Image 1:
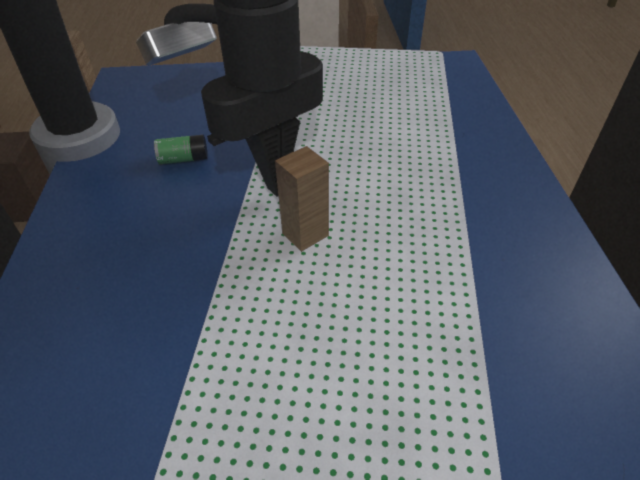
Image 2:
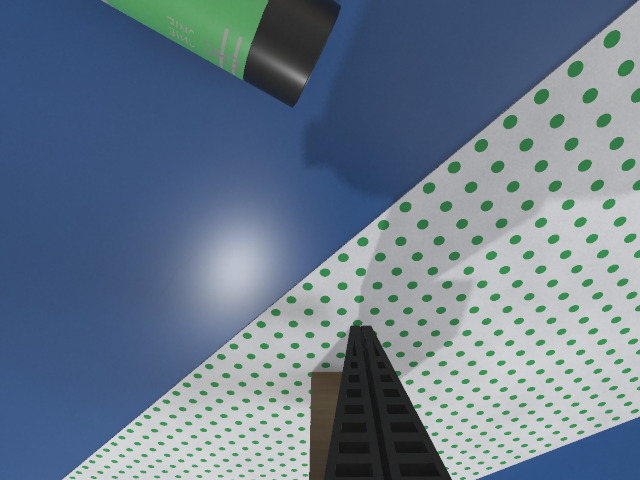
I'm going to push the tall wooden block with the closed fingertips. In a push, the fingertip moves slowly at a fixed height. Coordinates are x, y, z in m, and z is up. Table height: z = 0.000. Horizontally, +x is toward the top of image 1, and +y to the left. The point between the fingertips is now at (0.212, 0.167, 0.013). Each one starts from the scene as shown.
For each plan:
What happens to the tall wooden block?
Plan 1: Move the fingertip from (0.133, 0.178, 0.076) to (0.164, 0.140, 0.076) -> It starts to tip over.
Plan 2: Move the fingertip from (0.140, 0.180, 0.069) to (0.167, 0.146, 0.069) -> It starts to tip over.
